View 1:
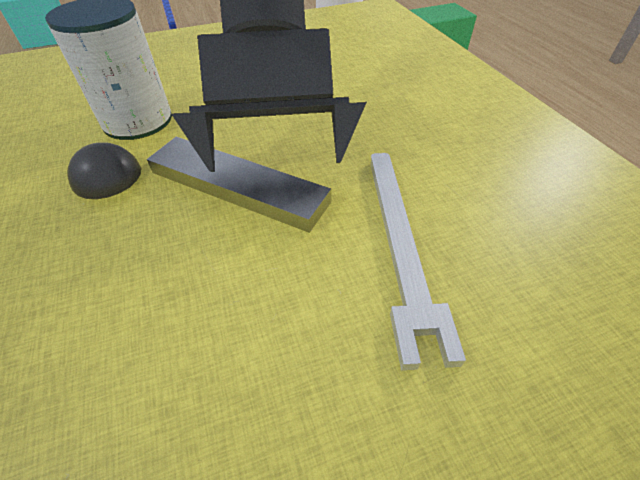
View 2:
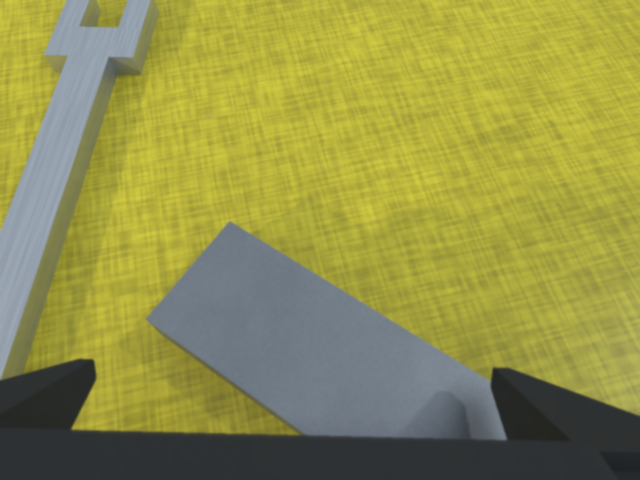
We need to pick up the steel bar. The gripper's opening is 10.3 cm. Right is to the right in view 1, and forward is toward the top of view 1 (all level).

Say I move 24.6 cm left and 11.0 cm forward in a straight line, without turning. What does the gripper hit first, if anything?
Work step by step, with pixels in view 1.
Path of the gripper's tip: [276, 167] to [47, 102]
Height above the table: 2.8 cm to 2.8 cm
After 7.9 cm, the body of the gripper hits the can at [138, 42].
Answer: The can
